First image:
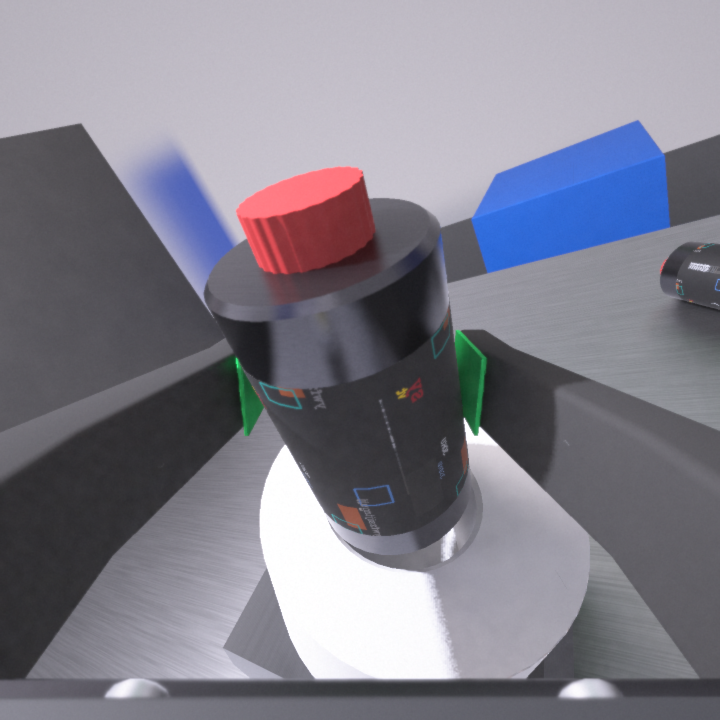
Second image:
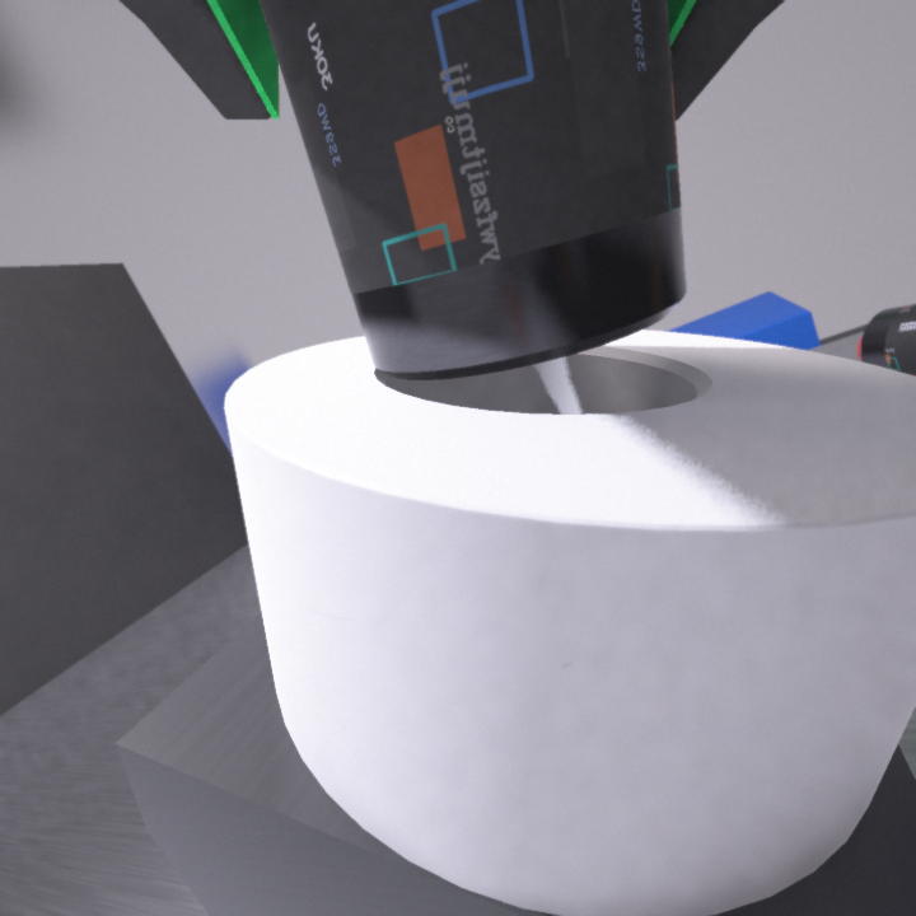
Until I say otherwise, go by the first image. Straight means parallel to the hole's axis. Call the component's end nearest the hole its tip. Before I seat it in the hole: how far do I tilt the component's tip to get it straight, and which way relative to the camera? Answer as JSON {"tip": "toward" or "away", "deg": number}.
{"tip": "toward", "deg": 2.5}
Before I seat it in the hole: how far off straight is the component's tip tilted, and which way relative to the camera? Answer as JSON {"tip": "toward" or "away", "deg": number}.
{"tip": "away", "deg": 2.5}
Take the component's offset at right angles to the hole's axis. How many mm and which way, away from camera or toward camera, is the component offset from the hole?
1.0 mm toward the camera.
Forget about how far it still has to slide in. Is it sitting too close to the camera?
Yes
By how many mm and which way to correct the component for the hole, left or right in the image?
2.9 mm right
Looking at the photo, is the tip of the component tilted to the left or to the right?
To the right.
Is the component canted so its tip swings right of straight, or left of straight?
Right
